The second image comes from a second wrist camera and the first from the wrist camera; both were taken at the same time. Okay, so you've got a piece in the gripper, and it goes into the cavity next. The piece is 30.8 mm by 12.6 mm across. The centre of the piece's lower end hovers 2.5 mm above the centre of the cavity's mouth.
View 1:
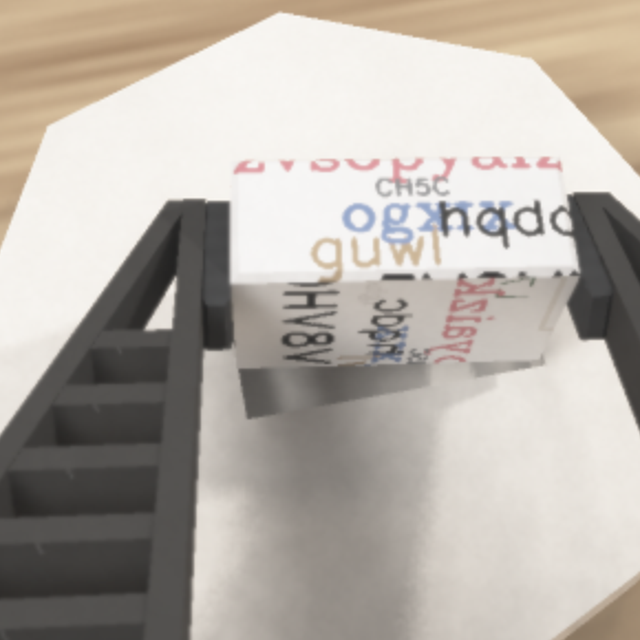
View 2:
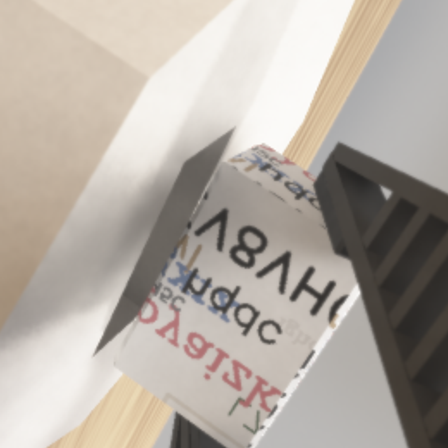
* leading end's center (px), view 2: [183, 252]
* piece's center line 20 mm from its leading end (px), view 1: [402, 216]
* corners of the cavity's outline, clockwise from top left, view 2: [184, 161], [236, 125], [144, 310], [91, 358]
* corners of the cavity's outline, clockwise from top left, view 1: [226, 300], [511, 253], [546, 365], [246, 419]
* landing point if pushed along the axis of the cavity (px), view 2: [167, 240]
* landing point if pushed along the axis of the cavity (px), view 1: [382, 320]
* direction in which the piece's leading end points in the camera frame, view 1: [-0.06, 0.52, 0.85]
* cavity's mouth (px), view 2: [162, 245]
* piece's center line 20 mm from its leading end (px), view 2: [318, 345]
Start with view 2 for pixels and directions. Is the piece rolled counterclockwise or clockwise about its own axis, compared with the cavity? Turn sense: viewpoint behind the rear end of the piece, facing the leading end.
clockwise
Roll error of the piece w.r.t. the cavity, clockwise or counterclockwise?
clockwise
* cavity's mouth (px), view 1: [385, 332]
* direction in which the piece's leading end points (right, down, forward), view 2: [-0.82, -0.56, 0.13]
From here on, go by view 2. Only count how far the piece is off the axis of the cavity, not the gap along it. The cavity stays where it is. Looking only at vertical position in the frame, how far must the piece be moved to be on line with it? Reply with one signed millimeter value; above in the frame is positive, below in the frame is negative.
-0.8 mm
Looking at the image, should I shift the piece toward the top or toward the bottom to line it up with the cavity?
Shift it toward the bottom of the image.
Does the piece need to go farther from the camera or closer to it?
Closer to the camera, by 1.1 mm.
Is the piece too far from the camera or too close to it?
Too far from the camera, by 1.1 mm.
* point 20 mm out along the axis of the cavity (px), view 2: [296, 338]
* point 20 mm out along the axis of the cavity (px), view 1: [403, 243]
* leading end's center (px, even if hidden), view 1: [384, 310]
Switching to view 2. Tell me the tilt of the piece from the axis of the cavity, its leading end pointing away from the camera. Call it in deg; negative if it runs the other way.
0
